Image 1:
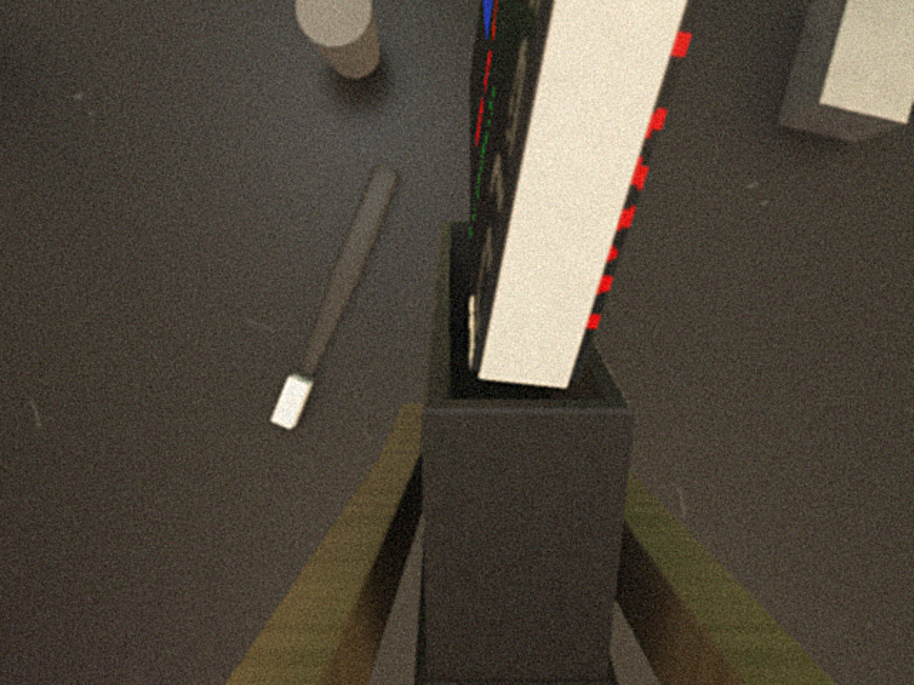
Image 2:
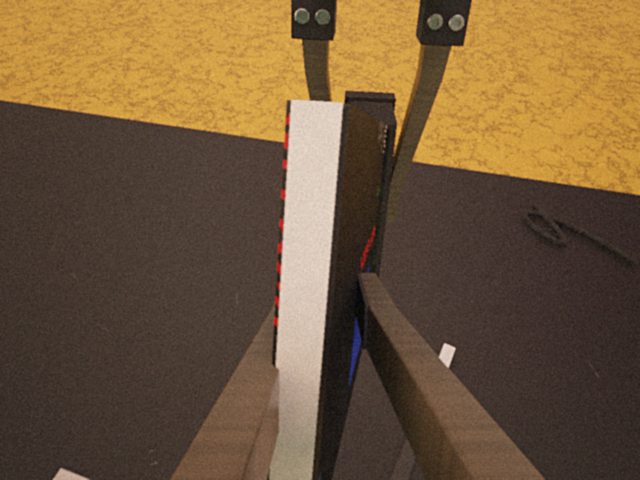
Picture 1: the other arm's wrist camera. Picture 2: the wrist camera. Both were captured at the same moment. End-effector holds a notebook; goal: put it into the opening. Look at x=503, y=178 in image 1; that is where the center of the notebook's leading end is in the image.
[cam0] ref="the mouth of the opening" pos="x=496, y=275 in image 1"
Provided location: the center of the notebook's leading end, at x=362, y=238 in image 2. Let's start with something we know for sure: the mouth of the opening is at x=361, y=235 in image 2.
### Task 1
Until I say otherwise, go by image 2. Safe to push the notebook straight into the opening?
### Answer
No. Swing the notebook's rear end 6° right and 18° farther from the camera, pivoting on its leading end. Shift the notebook 7.9 mm farther from the camera. Then guide it straight in.

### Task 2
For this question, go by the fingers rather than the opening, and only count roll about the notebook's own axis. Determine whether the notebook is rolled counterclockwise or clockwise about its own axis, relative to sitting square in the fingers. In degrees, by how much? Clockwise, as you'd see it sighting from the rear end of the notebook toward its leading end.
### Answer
clockwise, 4°
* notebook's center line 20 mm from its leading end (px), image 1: x=530, y=31
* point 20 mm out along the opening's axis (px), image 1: x=499, y=149
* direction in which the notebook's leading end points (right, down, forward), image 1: [-0.13, 0.78, 0.61]
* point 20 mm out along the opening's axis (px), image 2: x=361, y=259
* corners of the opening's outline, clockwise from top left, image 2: x=350, y=127, x=390, y=129, x=369, y=320, x=337, y=318
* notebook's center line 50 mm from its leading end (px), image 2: x=345, y=272
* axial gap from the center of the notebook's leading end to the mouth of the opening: 16.5 mm
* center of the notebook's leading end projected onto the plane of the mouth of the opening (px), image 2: x=362, y=219
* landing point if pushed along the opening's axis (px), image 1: x=500, y=288

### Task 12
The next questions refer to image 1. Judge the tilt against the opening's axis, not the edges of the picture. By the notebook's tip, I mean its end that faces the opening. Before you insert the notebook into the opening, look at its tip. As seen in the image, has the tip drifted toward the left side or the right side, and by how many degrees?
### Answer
The left side, 8 degrees
